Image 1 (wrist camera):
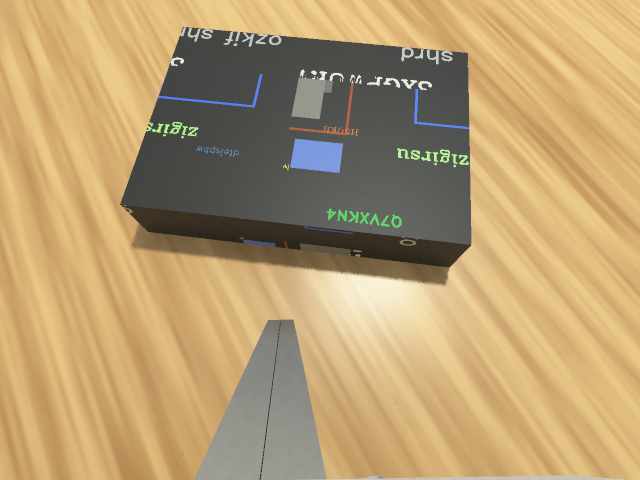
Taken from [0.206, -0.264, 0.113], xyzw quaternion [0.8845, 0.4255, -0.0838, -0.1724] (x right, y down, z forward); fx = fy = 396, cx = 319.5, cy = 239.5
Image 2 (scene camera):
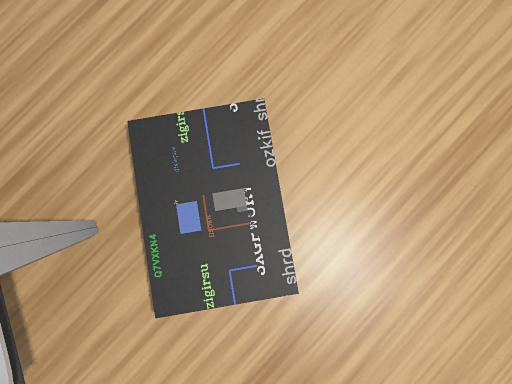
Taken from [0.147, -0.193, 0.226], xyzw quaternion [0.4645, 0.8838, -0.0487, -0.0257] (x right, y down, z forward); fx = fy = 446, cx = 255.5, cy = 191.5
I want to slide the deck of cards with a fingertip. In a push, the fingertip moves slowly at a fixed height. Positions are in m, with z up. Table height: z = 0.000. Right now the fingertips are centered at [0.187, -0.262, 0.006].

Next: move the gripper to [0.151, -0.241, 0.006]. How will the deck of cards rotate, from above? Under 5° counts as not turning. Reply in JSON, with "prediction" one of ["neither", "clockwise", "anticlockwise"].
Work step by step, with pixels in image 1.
The push goes from [282, 332] to [267, 197].
In image 1, it goes mostly up.
The center of mass is at [309, 141]. Projected to the push's height, it's at [310, 146].
The push's line passes left of the center of mass.
Pushing up, left of the center of mass, turns it clockwise.
Answer: {"prediction": "clockwise"}
